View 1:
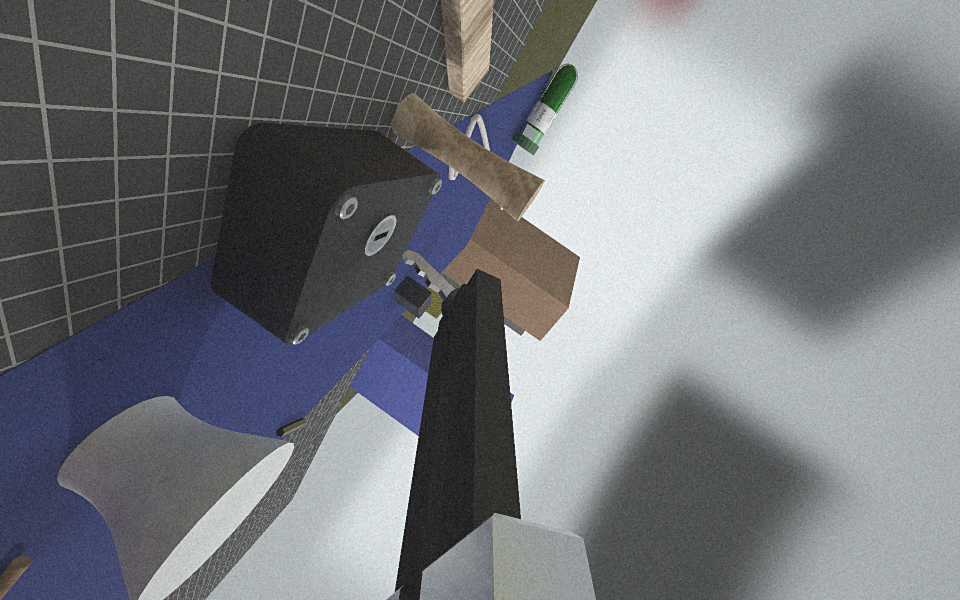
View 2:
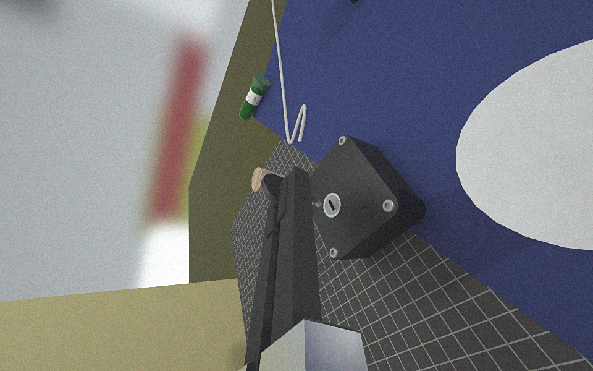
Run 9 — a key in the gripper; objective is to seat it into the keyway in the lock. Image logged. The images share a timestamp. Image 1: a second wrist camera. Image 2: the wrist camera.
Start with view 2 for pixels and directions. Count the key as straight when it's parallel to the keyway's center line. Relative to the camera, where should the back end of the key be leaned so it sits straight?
Away from the camera
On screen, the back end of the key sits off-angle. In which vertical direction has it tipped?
Up
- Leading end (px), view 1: (405, 252)
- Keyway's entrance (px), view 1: (381, 235)
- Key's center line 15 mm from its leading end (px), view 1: (435, 282)
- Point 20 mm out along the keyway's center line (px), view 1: (426, 268)
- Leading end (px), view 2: (320, 203)
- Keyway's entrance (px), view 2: (331, 205)
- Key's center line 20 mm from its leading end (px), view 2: (299, 197)
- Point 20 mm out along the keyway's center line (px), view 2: (309, 202)
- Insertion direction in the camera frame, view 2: [0.82, 0.14, 0.56]
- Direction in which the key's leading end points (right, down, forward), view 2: [0.72, 0.25, 0.65]
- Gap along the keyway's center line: 10.5 mm
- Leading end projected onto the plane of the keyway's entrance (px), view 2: (331, 204)
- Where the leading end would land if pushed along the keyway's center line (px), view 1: (381, 235)
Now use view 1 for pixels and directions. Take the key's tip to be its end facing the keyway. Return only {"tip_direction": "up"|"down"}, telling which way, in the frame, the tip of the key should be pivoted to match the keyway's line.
{"tip_direction": "down"}
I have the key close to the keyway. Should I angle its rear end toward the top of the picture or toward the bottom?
Top
